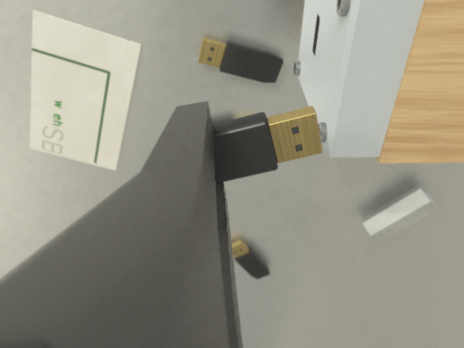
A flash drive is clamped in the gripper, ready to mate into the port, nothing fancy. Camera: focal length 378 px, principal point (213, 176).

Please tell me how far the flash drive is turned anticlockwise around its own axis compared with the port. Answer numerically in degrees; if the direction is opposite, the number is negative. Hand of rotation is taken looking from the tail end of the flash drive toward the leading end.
3

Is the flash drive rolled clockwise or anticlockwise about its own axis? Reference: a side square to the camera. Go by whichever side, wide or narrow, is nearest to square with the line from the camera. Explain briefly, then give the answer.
Across its leading end, its midline runs from (314, 108) to (321, 149)
Square to the camera, that would run from (312, 106) to (323, 152)
So it's rolled about 30° clockwise
=> Clockwise

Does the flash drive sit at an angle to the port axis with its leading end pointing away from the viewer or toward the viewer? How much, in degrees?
Toward, 5°

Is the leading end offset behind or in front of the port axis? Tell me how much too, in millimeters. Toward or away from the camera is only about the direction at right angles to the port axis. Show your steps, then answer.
Leading end at (317, 129), port at (316, 35)
Gap along the axis ≈ 6.4 mm
Pushed straight in, it lands at (343, 129)
Its miss has a component of 31.7 px toward the viewer
Scale that way ≈ 0.86 px/mm
Offset = 31.7 / 0.86 = 36.9 mm
=> In front, 36.9 mm

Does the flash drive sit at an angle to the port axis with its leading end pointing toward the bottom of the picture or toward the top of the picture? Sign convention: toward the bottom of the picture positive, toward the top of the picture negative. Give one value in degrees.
-14

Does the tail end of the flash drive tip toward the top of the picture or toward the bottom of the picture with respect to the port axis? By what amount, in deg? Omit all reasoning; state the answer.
Down, 14°
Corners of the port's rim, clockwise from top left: (317, 14), (320, 18), (315, 56), (312, 51)
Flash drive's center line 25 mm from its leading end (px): (224, 152)
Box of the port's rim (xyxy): [312, 14, 320, 56]
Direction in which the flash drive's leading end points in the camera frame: [0.96, -0.22, -0.18]
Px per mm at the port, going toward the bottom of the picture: 3.2
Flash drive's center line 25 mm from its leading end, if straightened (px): (220, 130)
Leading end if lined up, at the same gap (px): (296, 35)
